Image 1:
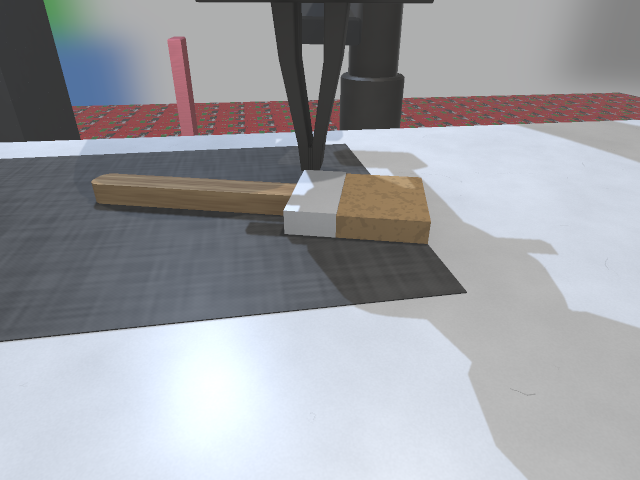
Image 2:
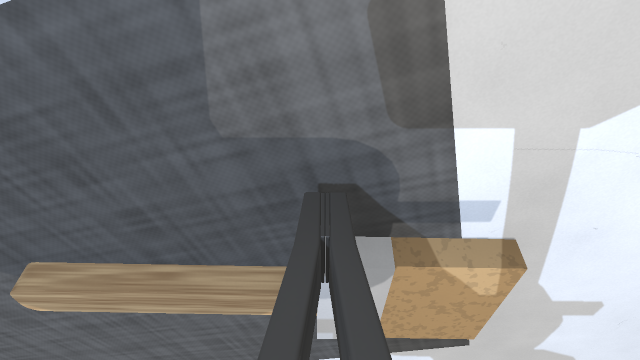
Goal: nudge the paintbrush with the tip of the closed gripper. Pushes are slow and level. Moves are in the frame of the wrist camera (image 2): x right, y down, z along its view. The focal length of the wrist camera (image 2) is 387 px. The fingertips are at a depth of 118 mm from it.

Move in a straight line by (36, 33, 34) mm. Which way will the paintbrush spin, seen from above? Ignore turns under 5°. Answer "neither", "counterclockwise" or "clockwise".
clockwise
